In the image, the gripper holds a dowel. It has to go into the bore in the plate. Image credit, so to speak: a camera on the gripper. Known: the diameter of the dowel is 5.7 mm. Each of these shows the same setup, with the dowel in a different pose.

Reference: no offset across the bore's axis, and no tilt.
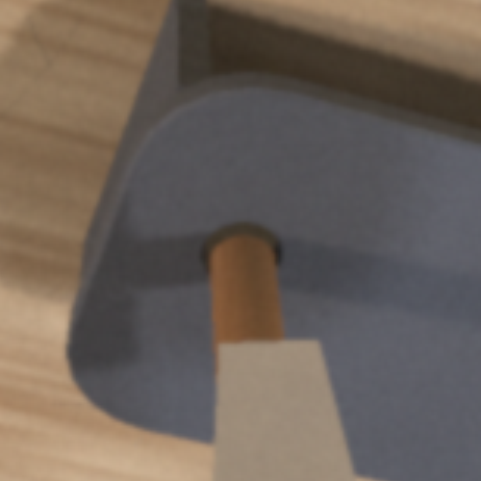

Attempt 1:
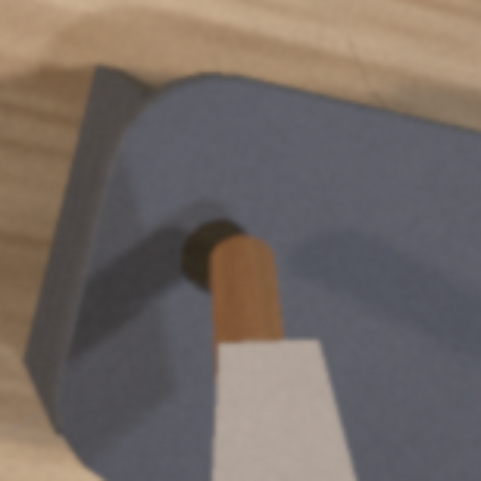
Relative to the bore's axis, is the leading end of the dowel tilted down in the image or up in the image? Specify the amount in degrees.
22 degrees up
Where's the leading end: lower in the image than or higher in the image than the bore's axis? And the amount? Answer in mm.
1.6 mm higher
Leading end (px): (242, 259)
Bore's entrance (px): (218, 256)

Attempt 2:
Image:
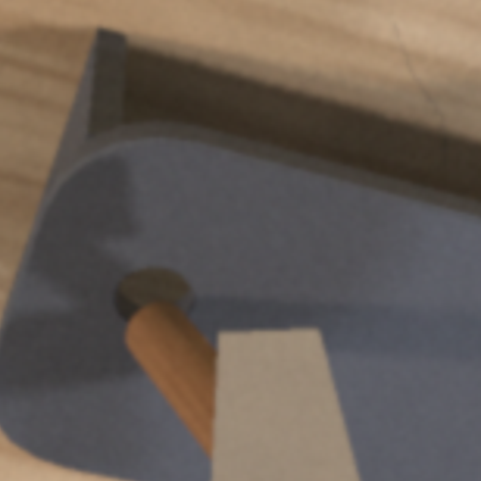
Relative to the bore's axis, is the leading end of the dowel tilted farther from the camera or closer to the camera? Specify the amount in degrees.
14 degrees farther
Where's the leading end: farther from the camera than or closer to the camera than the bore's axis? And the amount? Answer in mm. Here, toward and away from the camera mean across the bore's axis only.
1.6 mm farther
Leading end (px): (155, 329)
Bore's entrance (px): (154, 299)

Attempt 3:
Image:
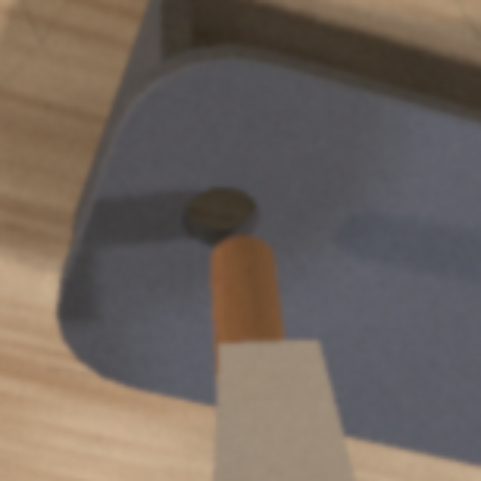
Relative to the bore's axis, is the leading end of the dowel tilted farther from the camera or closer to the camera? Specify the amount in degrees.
0 degrees
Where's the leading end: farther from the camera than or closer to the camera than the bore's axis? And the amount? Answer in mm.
0.9 mm closer
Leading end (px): (242, 259)
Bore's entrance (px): (222, 218)

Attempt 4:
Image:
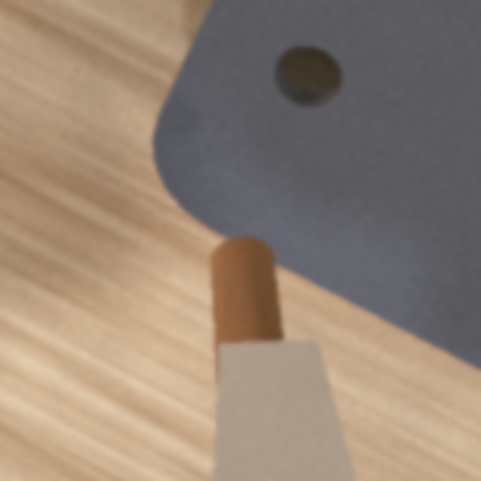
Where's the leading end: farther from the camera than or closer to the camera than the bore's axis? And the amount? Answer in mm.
6.3 mm farther
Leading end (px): (242, 259)
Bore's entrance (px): (308, 77)

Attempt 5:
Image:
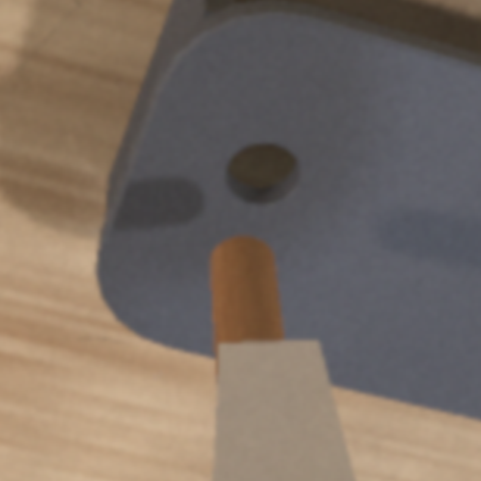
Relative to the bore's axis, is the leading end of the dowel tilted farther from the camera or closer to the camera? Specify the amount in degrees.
0 degrees
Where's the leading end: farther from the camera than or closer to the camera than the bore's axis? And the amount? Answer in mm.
2.0 mm farther
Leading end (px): (242, 259)
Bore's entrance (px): (263, 175)

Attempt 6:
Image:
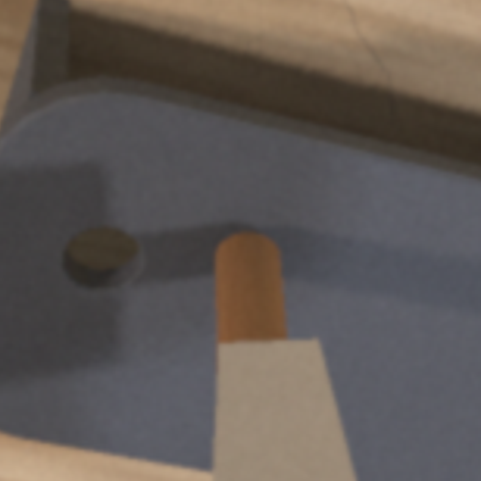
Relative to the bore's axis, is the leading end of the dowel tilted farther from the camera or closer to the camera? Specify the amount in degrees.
1 degree closer
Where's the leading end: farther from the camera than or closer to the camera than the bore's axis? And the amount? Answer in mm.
0.1 mm closer
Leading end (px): (247, 255)
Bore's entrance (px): (103, 259)
